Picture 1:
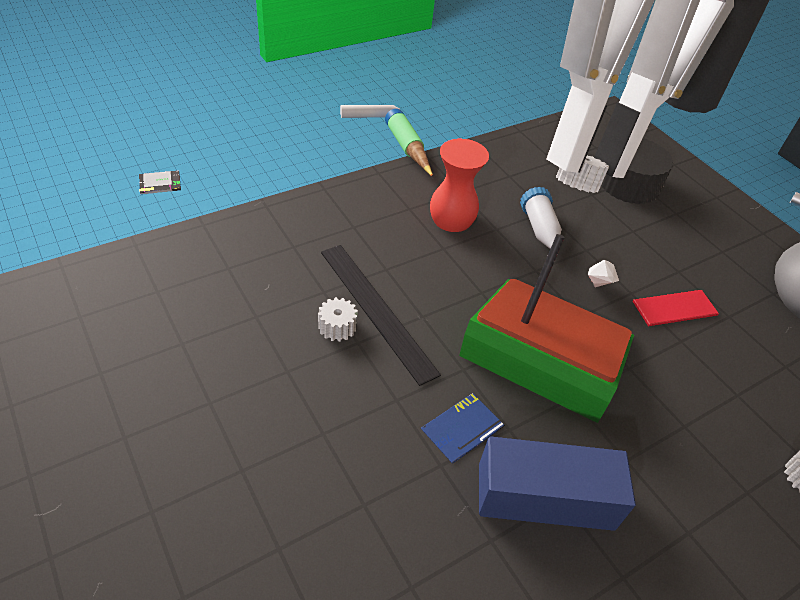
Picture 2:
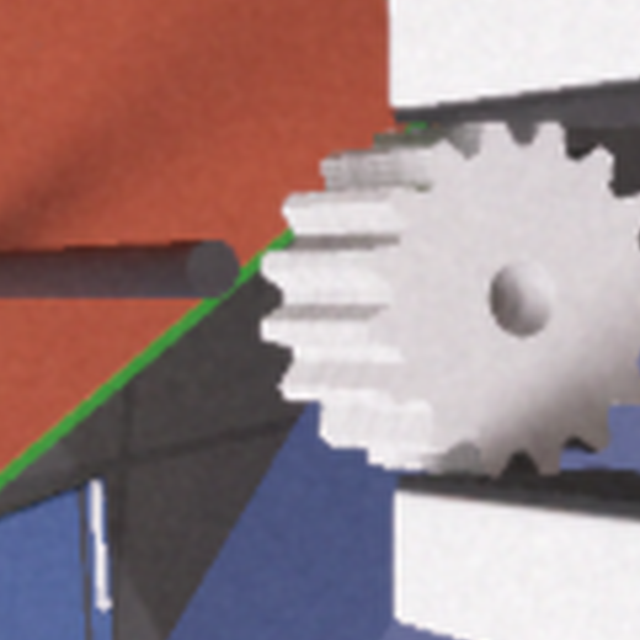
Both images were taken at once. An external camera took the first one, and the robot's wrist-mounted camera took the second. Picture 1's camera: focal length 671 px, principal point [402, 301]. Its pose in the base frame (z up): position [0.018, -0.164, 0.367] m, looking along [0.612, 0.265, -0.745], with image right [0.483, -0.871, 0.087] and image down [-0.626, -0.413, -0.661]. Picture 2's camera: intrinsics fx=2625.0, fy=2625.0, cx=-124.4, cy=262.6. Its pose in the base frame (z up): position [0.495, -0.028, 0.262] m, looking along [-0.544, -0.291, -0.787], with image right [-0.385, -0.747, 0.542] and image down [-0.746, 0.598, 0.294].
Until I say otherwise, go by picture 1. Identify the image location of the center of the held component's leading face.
[577, 183]
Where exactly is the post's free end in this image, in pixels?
[560, 236]
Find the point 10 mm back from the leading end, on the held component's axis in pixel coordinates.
[583, 168]
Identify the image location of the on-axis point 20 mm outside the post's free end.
[572, 207]
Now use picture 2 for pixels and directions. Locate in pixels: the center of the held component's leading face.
[408, 298]
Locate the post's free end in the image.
[213, 268]
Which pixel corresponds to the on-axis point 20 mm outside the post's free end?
[324, 265]
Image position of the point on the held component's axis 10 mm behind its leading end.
[479, 298]
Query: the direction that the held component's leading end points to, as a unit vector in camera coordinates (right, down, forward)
[-0.35, 0.02, 0.94]
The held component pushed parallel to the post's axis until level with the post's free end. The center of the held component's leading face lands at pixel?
[204, 300]
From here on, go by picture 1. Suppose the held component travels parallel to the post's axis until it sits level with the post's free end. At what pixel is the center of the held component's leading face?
[556, 235]
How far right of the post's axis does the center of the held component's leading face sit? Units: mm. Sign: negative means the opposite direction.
-2.7
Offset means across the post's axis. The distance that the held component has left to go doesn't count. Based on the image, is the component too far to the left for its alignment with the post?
Yes
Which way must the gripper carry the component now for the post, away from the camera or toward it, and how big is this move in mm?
Away from the camera, 1.4 mm.
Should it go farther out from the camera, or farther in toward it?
Farther out from the camera, 1.4 mm.
